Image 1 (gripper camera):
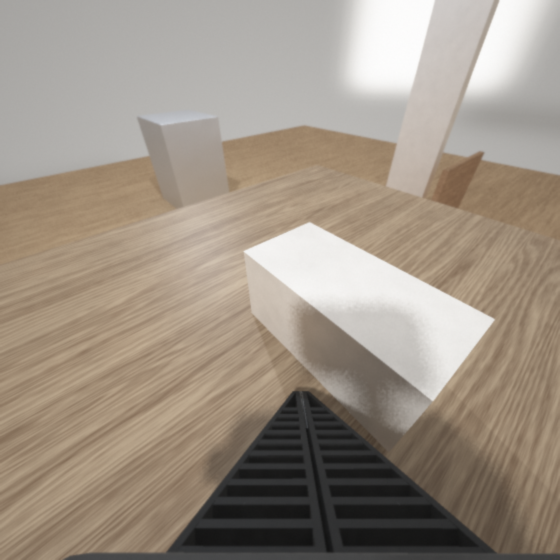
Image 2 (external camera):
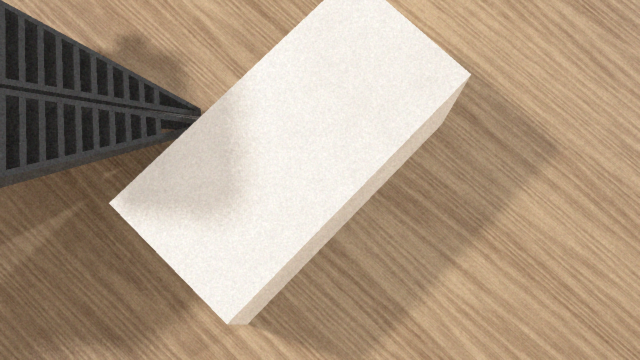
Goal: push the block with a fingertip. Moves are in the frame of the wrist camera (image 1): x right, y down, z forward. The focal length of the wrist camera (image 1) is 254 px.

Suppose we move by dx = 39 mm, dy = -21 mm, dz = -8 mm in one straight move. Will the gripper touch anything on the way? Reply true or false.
true

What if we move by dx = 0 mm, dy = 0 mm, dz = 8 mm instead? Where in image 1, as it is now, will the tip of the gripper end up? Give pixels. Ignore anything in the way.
[299, 393]

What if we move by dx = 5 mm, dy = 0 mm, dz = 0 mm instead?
[309, 398]
